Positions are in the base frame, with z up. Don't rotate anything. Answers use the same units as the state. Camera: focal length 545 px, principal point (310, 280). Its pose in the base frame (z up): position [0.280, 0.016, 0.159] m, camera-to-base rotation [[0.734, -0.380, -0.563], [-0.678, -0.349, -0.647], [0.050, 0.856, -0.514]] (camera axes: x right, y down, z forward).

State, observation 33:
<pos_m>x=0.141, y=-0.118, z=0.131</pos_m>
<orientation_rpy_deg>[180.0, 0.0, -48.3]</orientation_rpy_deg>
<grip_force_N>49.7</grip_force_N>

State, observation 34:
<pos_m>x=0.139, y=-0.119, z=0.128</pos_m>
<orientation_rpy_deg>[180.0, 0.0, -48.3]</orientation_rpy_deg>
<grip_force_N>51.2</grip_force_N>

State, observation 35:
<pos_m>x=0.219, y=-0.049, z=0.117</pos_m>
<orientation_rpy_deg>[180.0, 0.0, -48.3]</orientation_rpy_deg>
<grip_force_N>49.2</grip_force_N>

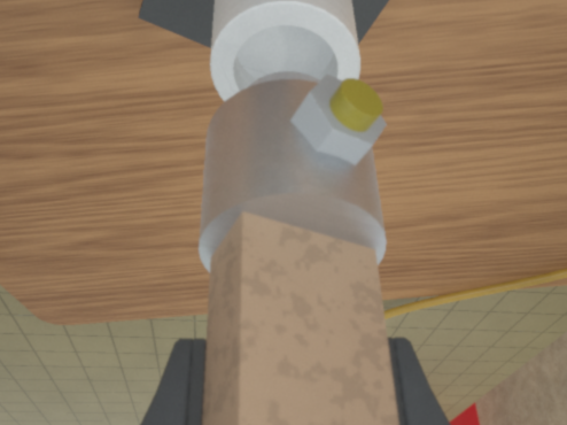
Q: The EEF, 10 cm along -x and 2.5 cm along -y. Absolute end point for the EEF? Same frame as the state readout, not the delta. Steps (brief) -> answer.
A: Now at x=0.219, y=-0.049, z=0.117
Move by x=-0.100, y=-0.025, z=0.000
x: 0.219 - 0.100 = 0.119
y: -0.049 - 0.025 = -0.074
z: 0.117 + 0.000 = 0.117
Final answer: x=0.119, y=-0.074, z=0.117
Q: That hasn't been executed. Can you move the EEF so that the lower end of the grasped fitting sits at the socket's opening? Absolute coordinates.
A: x=0.219, y=-0.049, z=0.103
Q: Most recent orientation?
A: [180.0, 0.0, -48.3]
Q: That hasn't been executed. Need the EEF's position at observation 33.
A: x=0.141, y=-0.118, z=0.131
